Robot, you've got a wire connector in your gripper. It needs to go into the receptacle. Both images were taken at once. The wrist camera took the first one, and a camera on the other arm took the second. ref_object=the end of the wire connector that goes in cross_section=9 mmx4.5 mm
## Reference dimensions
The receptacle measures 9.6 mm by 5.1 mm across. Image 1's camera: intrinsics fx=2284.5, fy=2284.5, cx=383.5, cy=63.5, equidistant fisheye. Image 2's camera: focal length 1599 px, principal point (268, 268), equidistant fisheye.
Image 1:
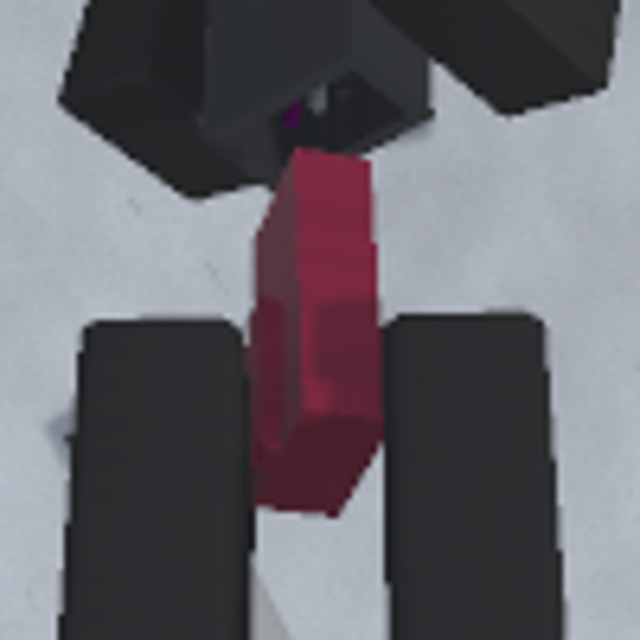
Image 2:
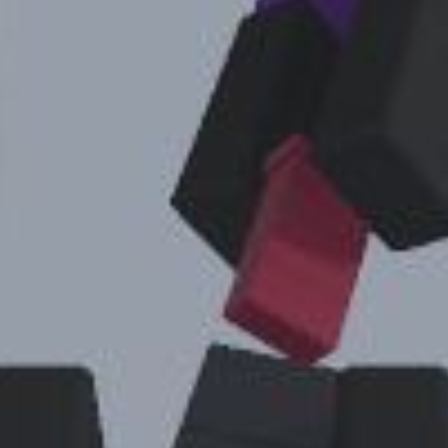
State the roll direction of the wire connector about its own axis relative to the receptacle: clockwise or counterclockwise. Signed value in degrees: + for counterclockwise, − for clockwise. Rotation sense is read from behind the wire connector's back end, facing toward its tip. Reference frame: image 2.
34

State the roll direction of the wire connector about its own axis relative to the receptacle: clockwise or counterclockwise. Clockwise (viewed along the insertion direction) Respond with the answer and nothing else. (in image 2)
Counterclockwise

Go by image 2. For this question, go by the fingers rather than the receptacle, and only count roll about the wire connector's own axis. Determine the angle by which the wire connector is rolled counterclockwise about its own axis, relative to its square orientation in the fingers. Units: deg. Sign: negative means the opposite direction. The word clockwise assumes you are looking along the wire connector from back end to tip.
-18

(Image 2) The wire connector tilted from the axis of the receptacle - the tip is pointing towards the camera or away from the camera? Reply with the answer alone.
Away

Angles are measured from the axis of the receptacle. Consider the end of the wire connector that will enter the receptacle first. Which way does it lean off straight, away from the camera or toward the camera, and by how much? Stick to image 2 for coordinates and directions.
Away from the camera, 2°
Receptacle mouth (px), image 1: (317, 127)
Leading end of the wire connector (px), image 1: (310, 197)
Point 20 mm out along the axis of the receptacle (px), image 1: (320, 412)
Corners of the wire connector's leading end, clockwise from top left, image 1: (294, 144), (370, 156), (325, 246), (253, 236)
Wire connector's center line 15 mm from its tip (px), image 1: (319, 417)
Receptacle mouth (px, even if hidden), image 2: (279, 383)
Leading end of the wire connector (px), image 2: (278, 336)
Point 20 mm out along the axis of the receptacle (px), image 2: (335, 206)
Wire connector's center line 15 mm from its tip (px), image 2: (320, 201)
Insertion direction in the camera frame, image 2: [-0.25, 0.75, -0.61]
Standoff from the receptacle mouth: 4.1 mm
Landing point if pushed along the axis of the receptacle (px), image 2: (265, 374)
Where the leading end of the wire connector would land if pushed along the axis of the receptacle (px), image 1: (310, 143)

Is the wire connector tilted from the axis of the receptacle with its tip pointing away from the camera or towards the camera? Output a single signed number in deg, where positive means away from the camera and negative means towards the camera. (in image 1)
-2
